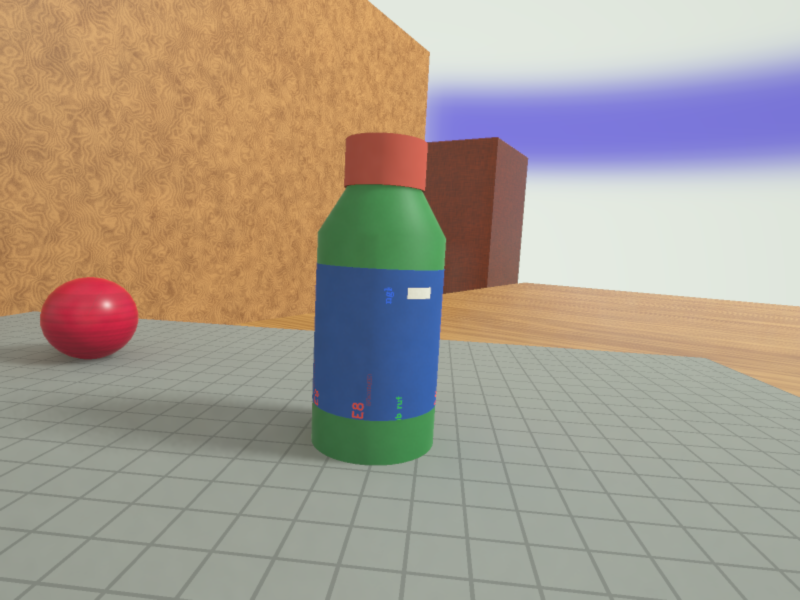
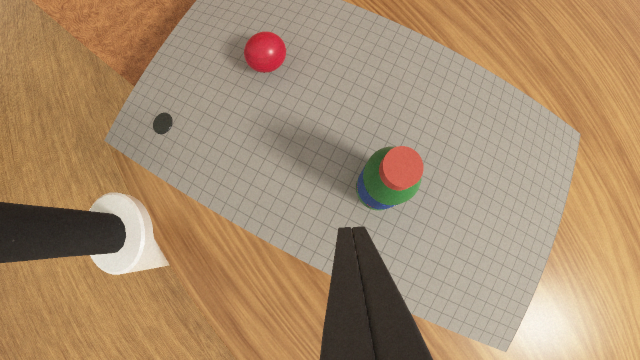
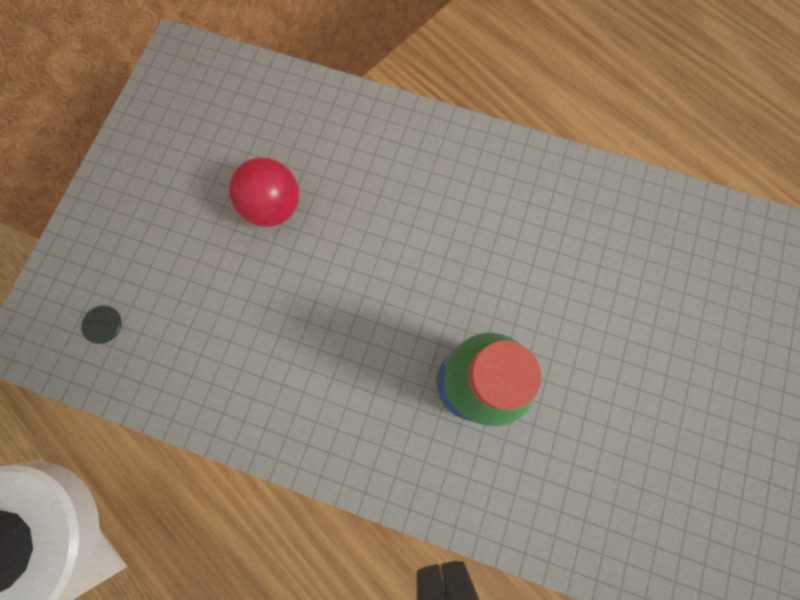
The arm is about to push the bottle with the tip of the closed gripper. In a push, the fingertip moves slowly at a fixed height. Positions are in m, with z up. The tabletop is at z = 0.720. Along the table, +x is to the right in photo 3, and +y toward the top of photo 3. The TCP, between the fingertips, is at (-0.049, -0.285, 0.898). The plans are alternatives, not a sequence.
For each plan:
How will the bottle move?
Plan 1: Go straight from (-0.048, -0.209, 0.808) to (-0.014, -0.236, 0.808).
It starts to tip over.
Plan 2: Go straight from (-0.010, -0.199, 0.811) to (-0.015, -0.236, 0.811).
It starts to tip over.
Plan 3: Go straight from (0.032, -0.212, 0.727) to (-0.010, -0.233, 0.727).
It slides along, and stays upright.
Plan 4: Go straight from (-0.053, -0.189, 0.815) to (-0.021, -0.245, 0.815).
It starts to tip over.
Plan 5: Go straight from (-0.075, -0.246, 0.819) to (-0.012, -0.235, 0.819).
It starts to tip over.
